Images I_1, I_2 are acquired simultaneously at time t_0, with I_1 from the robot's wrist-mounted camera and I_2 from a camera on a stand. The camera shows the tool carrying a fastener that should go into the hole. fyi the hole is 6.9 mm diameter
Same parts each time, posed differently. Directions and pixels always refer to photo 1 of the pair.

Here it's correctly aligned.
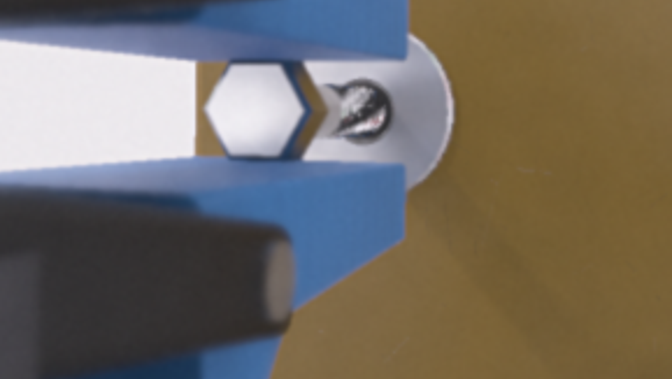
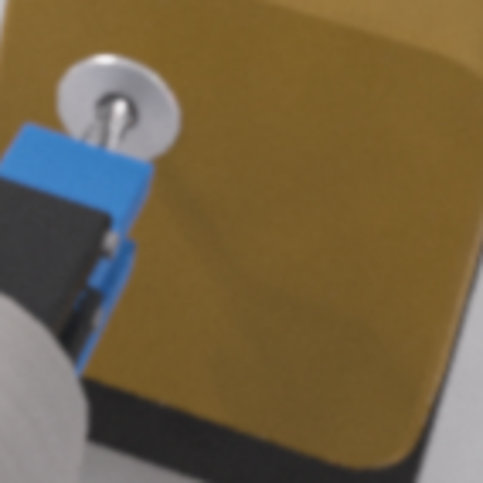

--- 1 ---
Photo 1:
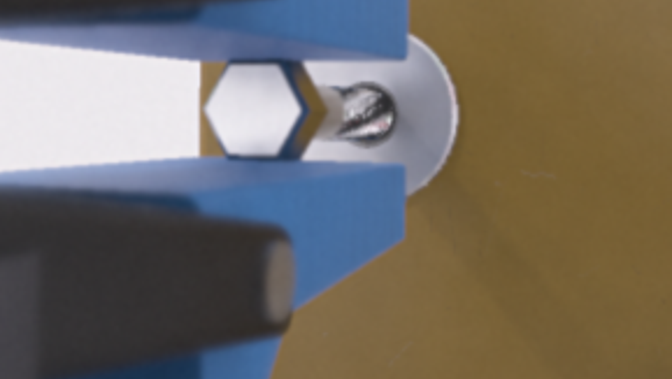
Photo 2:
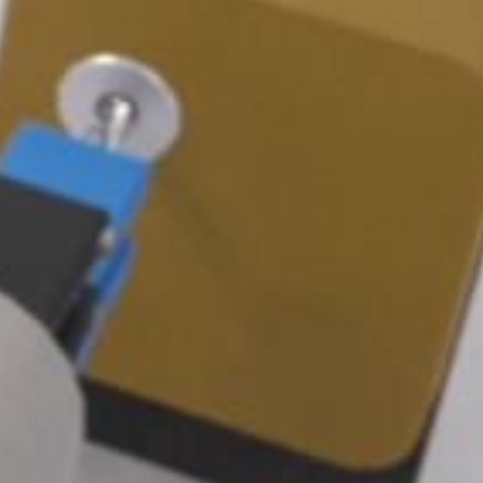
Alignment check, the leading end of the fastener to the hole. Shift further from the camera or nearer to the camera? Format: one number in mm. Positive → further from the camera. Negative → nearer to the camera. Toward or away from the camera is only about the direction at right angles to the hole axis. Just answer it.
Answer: +0.4
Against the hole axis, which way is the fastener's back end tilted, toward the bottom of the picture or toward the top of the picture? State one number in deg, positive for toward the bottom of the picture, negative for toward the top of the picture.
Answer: -1

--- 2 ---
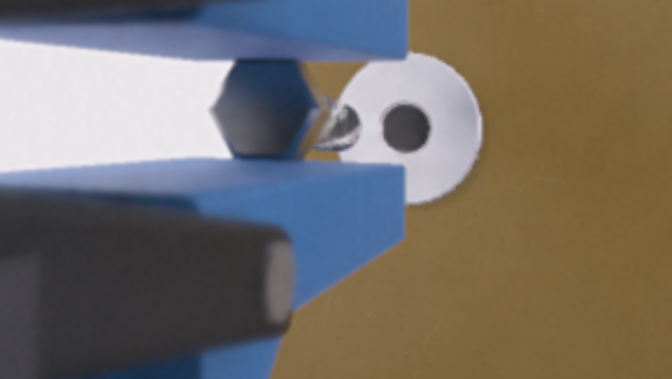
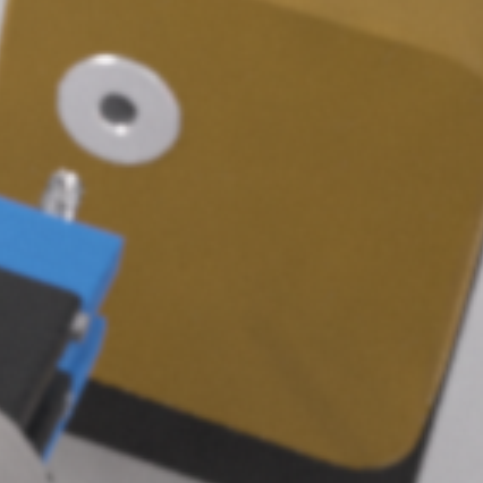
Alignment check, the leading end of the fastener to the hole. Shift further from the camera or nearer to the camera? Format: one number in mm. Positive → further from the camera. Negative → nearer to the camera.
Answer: -1.2
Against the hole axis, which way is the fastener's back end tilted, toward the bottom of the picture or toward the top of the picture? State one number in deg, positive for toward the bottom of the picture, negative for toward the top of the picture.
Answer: -3
